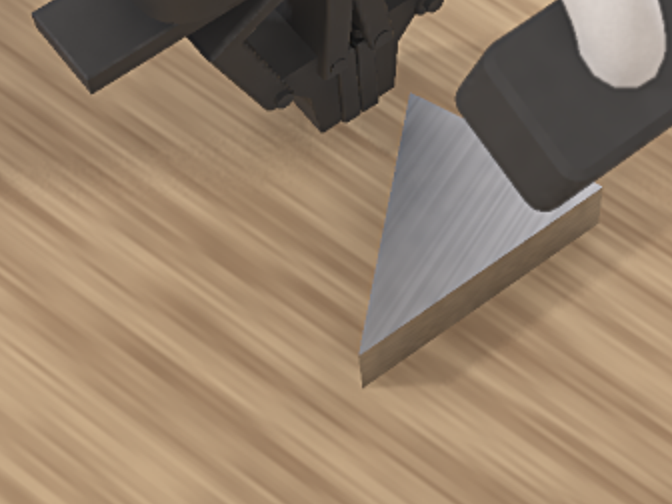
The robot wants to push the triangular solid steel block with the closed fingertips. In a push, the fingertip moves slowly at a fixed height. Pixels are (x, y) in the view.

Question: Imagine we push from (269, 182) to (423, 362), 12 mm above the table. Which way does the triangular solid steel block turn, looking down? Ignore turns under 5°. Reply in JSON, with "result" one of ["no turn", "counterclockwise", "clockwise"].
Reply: {"result": "counterclockwise"}
